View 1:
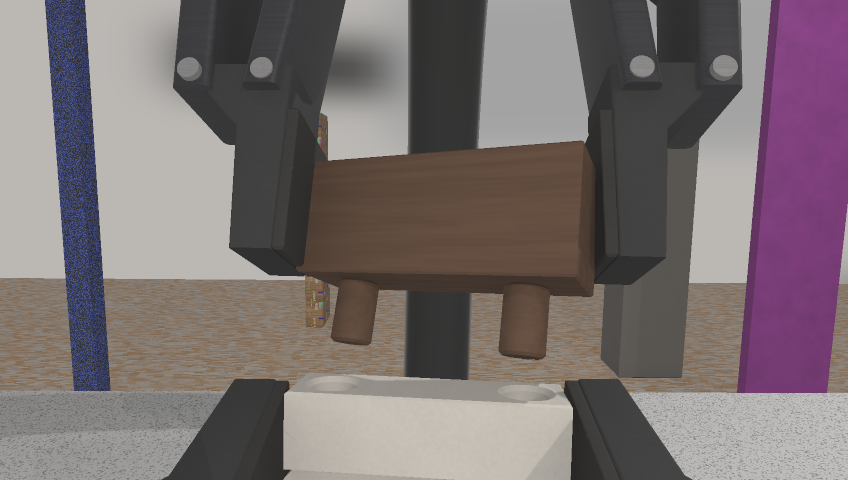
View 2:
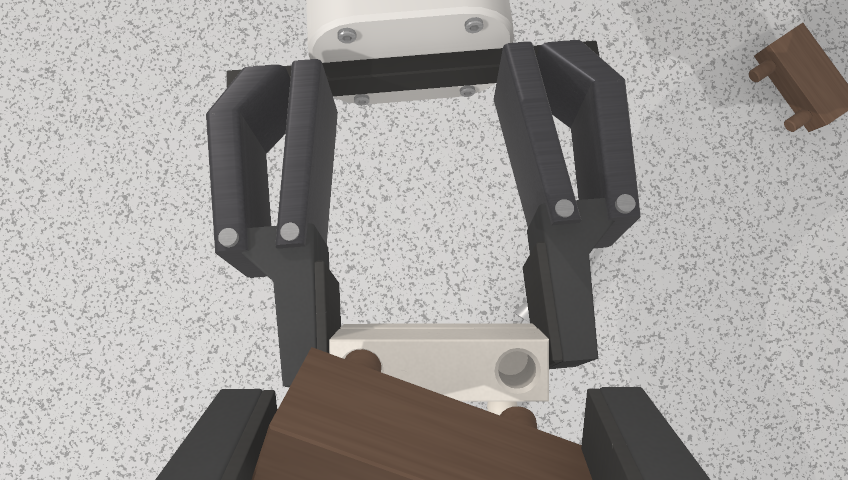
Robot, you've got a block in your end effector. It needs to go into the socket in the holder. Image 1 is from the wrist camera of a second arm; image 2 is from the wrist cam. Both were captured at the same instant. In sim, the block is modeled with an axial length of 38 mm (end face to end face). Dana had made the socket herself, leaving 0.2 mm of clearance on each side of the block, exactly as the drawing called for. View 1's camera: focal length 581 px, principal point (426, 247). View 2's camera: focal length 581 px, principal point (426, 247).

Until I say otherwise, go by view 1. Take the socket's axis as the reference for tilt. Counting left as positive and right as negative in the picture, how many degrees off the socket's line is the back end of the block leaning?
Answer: -5°
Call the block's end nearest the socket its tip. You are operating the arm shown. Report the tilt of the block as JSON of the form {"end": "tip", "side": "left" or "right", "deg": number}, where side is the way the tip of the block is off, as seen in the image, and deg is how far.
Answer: {"end": "tip", "side": "left", "deg": 5}
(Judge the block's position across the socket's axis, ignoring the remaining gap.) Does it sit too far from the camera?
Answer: Yes.
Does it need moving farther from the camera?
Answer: No.
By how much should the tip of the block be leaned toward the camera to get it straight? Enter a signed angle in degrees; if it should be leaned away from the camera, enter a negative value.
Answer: -17°
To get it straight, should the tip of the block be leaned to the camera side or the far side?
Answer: Lean it 17° to the far side.
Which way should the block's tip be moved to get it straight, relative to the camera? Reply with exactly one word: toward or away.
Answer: away
